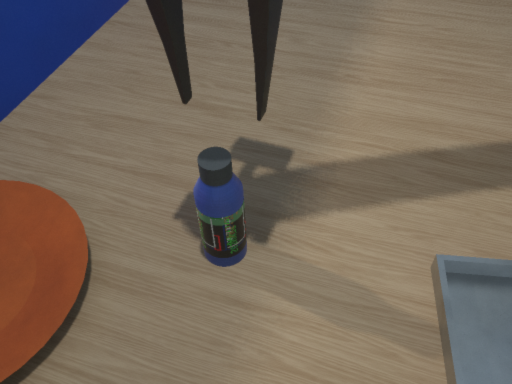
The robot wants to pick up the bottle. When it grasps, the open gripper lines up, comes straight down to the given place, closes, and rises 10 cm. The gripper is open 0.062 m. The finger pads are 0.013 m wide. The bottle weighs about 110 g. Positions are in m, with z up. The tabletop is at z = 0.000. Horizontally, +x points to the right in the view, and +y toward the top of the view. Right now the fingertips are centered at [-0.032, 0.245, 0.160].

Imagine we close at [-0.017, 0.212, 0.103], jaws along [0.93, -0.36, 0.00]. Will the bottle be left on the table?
Yes.
